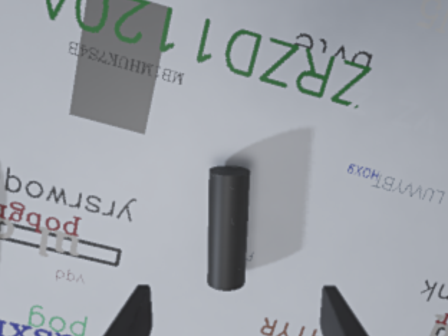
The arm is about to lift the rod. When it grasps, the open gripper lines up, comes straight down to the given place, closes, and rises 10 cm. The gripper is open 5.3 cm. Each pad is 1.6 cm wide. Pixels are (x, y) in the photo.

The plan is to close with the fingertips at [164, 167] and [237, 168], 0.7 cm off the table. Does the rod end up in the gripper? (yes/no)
no
